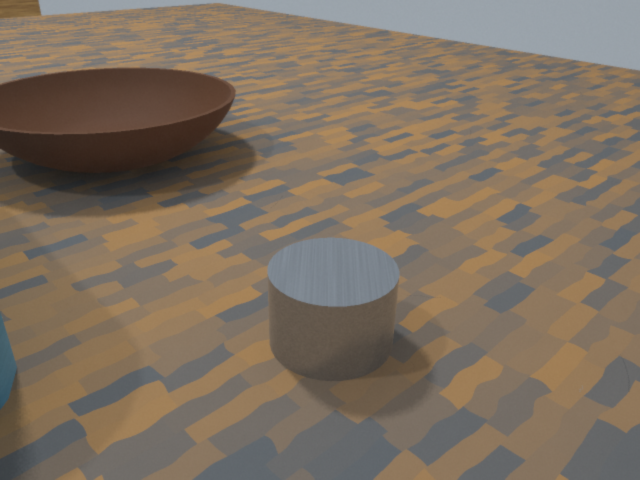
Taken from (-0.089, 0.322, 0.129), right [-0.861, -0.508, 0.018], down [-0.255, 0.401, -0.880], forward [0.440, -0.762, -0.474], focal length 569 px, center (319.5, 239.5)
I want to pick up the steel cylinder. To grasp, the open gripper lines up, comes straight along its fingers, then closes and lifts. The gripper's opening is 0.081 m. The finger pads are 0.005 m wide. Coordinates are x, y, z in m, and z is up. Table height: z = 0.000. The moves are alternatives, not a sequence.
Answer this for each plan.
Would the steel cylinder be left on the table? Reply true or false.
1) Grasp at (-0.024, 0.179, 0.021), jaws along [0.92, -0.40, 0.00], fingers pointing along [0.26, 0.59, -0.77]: false
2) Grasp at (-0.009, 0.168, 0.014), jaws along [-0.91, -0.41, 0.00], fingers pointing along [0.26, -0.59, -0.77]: false
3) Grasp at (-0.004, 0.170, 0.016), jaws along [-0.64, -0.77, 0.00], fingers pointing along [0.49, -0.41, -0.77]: false
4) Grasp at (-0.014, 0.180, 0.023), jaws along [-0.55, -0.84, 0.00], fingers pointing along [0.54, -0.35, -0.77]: false
